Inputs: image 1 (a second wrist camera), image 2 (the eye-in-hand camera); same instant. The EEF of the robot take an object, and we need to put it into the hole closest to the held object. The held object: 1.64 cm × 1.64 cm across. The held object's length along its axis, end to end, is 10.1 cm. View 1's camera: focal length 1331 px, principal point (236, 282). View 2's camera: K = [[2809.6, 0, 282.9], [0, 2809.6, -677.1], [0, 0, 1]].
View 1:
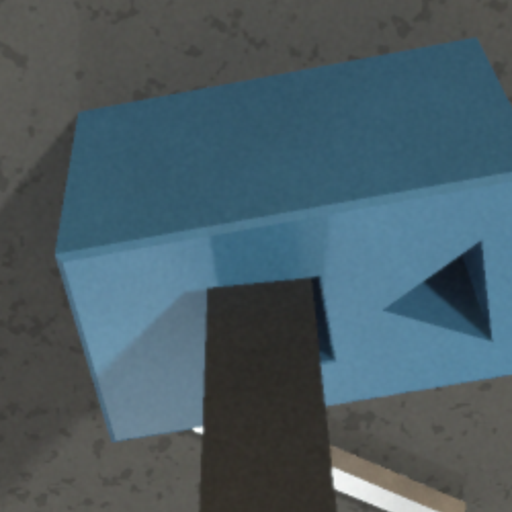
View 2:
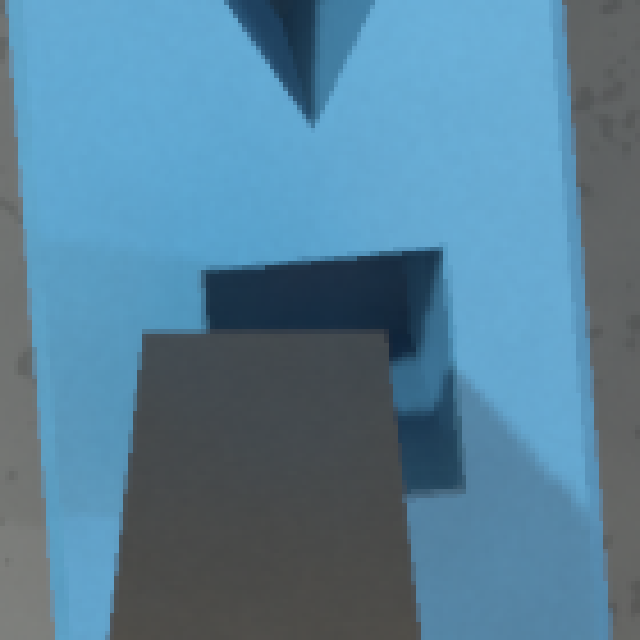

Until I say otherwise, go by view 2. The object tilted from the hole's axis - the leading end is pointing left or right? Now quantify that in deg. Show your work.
Leading end at (264, 445)
20 mm back along its center line: (264, 583)
If it were straight, that would be at (285, 575)
The difference has a component of 22.2 px left
At about 16.57 px/mm, that's 22.2 / 16.57 = 1.3 mm
Its rear end leans asin(1.3 / 20) = 4° that way, so its leading end points right
Answer: 4 degrees right
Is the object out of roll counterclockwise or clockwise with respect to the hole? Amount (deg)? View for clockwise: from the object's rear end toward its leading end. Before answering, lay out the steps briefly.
Across its leading end, its midline runs from (158, 445) to (370, 444)
Matched to the hole, that would run from (158, 453) to (370, 437)
So it's rolled about 4° clockwise
Answer: 4 degrees clockwise
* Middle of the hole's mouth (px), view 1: (276, 328)
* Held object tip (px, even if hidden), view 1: (264, 324)
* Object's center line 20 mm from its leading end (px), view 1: (267, 392)
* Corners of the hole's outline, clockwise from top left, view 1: (216, 295), (318, 277), (334, 361), (235, 377)
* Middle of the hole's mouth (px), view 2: (332, 382)
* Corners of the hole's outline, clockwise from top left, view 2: (203, 274), (442, 250), (461, 489), (221, 514)
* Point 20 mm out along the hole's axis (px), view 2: (360, 500)
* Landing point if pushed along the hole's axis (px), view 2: (258, 410)
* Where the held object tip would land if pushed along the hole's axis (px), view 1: (262, 303)
